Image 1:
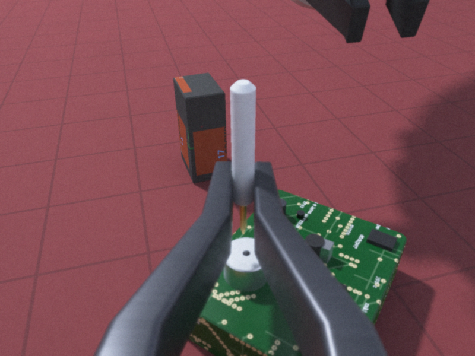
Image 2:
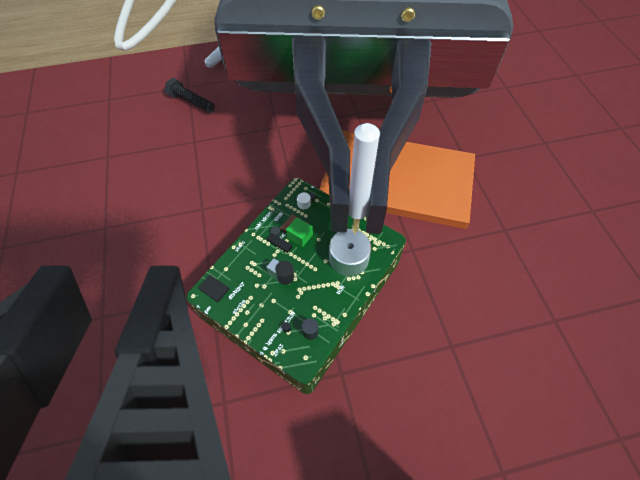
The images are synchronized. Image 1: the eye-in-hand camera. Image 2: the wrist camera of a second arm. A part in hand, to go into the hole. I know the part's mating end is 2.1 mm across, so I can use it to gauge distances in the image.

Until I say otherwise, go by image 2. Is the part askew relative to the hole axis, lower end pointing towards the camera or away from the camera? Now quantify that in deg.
0°

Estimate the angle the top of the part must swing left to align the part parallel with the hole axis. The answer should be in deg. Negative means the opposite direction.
0
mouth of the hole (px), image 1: (246, 253)
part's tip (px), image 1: (243, 233)
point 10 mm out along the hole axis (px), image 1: (246, 230)
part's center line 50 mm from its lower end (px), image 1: (243, 83)
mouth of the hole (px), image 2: (350, 245)
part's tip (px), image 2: (354, 234)
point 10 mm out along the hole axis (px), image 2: (352, 231)
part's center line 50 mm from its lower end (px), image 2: (367, 128)
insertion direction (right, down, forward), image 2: [0.01, 0.51, 0.86]
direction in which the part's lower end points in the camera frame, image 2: [0.01, 0.51, 0.86]
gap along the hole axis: 8 mm
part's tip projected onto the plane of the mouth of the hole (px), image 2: (353, 246)
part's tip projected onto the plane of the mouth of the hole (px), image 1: (243, 252)
